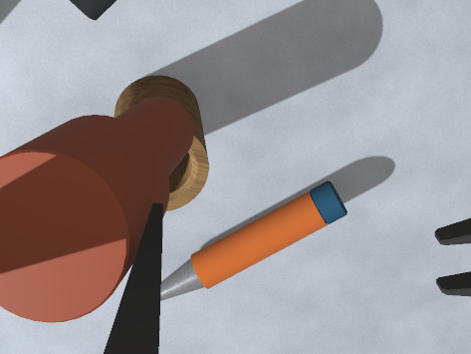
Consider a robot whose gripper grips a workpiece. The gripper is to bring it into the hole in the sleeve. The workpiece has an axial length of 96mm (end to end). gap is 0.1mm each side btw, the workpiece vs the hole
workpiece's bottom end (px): [159, 131]
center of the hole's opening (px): [158, 169]
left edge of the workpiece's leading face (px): [125, 130]
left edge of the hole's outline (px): [125, 170]
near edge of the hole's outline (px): [157, 139]
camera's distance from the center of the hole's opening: 24.1 cm
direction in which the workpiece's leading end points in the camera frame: [0.14, -0.14, 0.98]
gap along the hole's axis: 9 mm
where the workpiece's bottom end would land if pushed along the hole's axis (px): [158, 120]
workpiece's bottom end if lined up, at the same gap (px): [159, 181]
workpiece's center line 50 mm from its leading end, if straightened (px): [161, 212]

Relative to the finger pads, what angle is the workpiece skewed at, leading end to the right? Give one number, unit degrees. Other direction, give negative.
4

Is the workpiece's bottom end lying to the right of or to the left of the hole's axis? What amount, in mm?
right, 1 mm

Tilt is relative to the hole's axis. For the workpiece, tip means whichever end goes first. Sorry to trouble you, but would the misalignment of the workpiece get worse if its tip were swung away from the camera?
Yes

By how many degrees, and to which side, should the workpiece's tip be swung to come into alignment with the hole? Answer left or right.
14 degrees, left

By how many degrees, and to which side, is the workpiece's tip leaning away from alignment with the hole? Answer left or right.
14 degrees, right

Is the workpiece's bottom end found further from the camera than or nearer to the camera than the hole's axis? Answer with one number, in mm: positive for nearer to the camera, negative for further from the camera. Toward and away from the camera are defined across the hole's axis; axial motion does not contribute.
20

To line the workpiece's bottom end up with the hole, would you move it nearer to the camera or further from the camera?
further
